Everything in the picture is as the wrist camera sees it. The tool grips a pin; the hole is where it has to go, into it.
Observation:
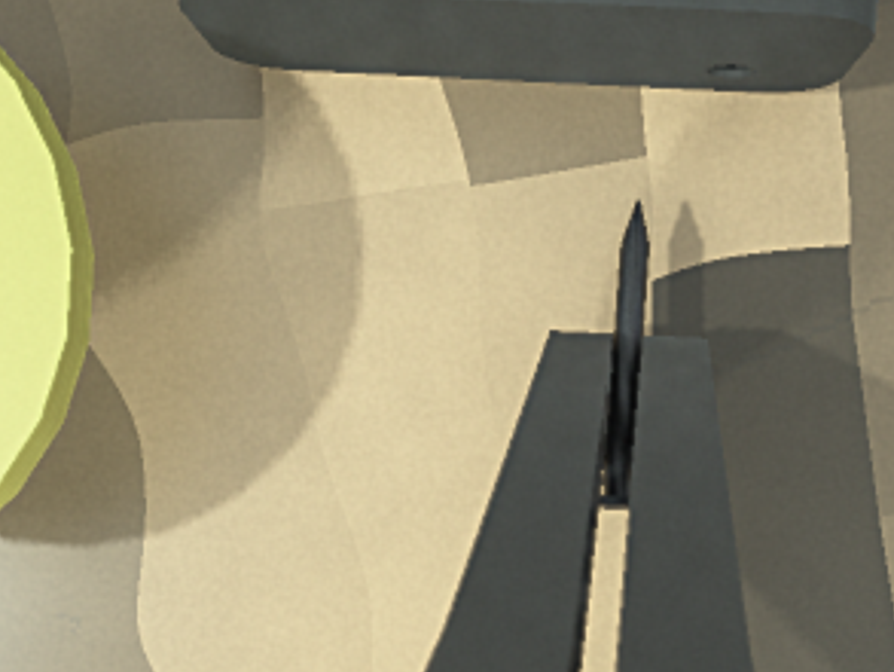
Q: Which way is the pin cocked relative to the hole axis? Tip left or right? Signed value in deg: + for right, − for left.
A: 0
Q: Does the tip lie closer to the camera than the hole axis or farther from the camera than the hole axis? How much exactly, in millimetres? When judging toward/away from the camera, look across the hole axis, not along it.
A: farther, 2 mm
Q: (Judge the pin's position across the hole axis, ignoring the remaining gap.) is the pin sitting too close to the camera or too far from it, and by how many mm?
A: too far from the camera, 2 mm
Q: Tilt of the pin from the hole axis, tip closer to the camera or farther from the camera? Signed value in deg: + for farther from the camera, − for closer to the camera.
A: 7
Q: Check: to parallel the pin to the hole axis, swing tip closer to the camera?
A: yes
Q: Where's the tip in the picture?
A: x=638, y=201
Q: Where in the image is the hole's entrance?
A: x=731, y=71
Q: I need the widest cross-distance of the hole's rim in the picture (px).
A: 40 px
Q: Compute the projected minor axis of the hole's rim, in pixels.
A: 10 px
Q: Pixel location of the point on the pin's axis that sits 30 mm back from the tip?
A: x=618, y=469
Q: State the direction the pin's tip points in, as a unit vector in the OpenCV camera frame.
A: [0.08, -1.00, 0.04]
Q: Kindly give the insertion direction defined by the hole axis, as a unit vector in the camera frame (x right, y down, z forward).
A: [0.06, -1.00, -0.07]
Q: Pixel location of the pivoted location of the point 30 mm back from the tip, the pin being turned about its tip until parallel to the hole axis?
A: x=619, y=470
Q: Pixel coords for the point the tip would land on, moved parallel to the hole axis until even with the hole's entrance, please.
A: x=647, y=74
